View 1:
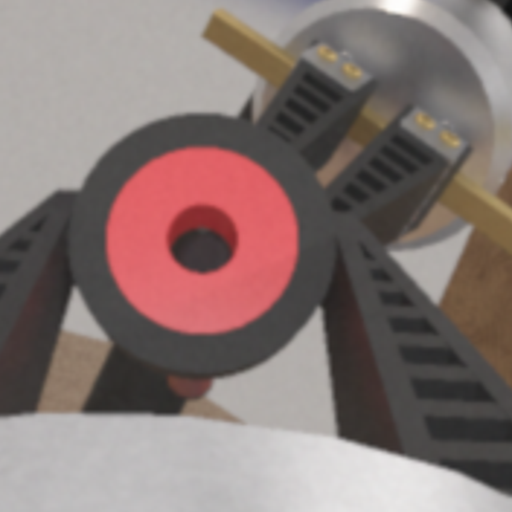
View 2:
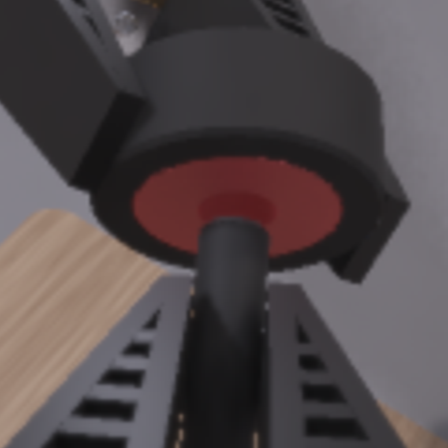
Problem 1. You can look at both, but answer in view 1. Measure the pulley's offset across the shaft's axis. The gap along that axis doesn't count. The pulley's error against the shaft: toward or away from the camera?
Toward
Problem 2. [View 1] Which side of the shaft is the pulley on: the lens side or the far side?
the lens side
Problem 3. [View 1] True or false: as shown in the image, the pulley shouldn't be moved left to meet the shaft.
True
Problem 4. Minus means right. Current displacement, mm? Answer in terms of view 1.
1 mm
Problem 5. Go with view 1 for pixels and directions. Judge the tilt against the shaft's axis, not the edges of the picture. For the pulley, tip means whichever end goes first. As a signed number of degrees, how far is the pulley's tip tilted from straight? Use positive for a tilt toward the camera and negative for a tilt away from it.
-6°
